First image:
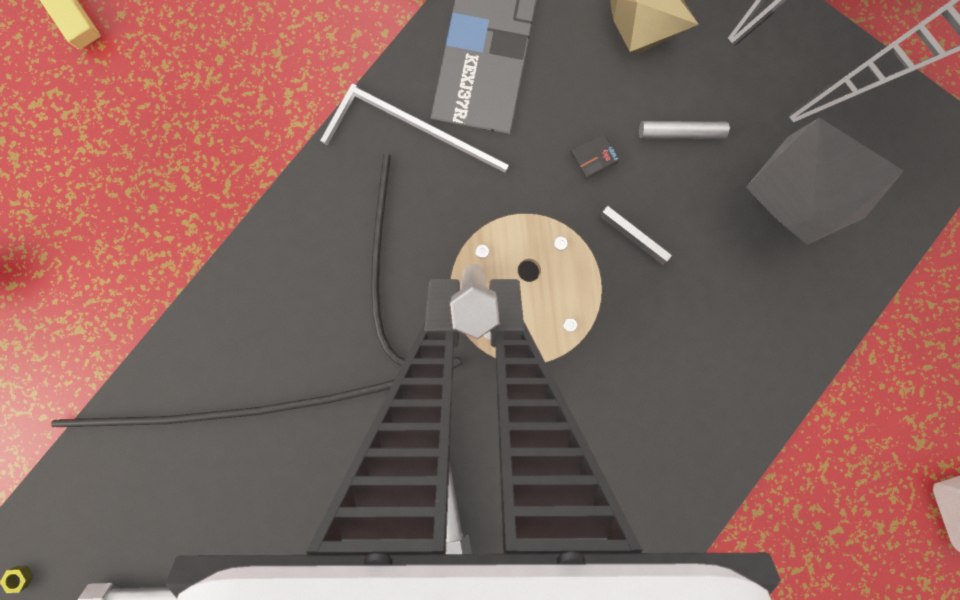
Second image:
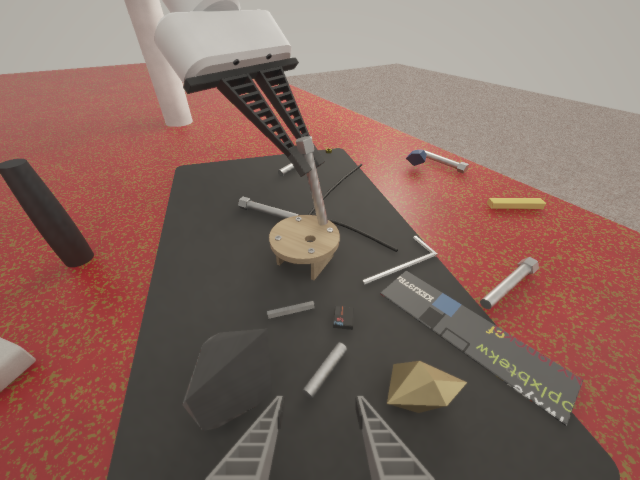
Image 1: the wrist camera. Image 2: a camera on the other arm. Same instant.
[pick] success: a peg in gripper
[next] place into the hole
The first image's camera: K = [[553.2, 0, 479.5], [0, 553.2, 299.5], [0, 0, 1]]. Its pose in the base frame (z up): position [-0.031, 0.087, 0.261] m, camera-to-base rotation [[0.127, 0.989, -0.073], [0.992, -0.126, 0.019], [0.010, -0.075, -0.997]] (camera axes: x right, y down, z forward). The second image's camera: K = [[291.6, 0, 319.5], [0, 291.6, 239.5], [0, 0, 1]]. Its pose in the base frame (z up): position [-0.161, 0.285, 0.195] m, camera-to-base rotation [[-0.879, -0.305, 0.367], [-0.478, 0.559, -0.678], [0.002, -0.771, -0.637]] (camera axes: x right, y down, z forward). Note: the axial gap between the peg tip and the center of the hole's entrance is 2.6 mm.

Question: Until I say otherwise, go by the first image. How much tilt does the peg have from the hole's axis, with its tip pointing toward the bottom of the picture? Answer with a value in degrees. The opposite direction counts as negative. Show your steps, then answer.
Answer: Tip at (473, 275)
50 mm back along its center line: (474, 296)
If it were straight, that would be at (473, 256)
The difference has a component of 39.3 px toward the bottom of the picture
At about 3.08 px/mm, that's 39.3 / 3.08 = 12.8 mm
Its back end leans asin(12.8 / 50) = 15° that way, so its tip points toward the top of the picture
Answer: -15

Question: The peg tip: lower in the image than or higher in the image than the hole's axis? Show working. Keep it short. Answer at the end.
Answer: Tip at (473, 275), hole at (529, 270)
Gap along the axis ≈ 2.6 mm
Pushed straight in, it lands at (473, 275)
Its miss has a component of 5.5 px toward the bottom of the picture
Scale that way ≈ 2.38 px/mm
Offset = 5.5 / 2.38 = 2.3 mm
Answer: Lower

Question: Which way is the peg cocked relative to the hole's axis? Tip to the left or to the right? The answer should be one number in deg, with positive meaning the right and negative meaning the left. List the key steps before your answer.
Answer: Tip at (473, 275)
50 mm back along its center line: (474, 296)
If it were straight, that would be at (473, 256)
The difference has a component of 1.0 px to the right
At about 3.1 px/mm, that's 1.0 / 3.1 = 0.3 mm
Its back end leans asin(0.3 / 50) = 0° that way
Answer: 0
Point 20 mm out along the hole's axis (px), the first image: (534, 263)
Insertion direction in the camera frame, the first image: [-0.01, 0.07, 1.00]
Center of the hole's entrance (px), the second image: (310, 238)
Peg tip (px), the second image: (323, 222)
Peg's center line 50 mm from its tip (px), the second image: (311, 171)
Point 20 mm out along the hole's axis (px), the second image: (309, 220)
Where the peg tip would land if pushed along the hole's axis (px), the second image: (323, 225)

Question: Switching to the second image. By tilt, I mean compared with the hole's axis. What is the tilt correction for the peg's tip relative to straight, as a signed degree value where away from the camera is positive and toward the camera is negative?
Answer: +9°

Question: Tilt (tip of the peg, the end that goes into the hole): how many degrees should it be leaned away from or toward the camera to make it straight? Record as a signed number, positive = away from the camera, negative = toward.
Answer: 9°

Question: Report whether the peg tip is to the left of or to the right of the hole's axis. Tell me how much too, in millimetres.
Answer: Right, 11.9 mm

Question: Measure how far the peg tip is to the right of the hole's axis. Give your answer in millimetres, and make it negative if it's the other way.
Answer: 11.9

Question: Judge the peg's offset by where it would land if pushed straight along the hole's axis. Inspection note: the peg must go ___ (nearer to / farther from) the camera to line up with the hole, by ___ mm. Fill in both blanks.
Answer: Nearer to, 20.0 mm

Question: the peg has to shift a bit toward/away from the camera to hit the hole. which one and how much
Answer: toward, 20.0 mm

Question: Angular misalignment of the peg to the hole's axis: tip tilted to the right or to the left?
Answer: Right
